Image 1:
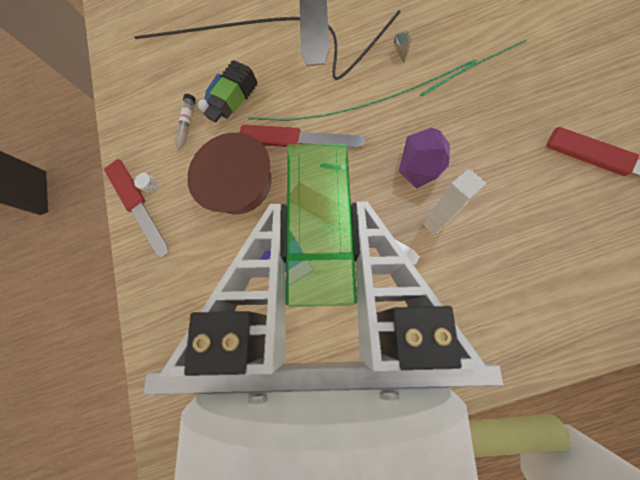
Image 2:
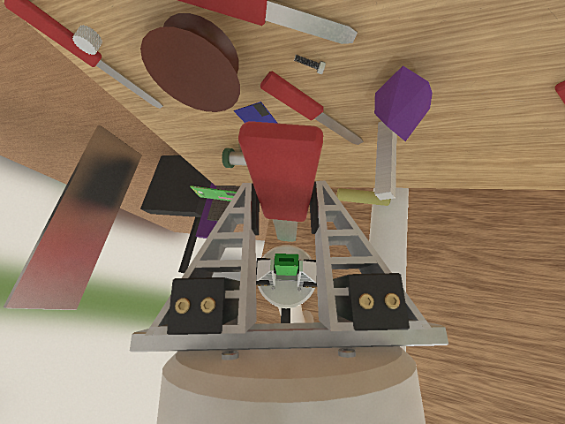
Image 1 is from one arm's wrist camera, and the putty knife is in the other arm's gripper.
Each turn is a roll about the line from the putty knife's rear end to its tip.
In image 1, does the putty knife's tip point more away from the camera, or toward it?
Toward
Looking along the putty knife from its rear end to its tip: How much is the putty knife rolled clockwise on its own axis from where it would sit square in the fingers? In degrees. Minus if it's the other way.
7
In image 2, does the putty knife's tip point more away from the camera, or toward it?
Away
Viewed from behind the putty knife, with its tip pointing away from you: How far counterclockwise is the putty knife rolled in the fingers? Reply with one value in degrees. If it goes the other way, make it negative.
-7
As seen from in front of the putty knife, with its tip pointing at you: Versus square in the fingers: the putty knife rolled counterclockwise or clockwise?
Counterclockwise
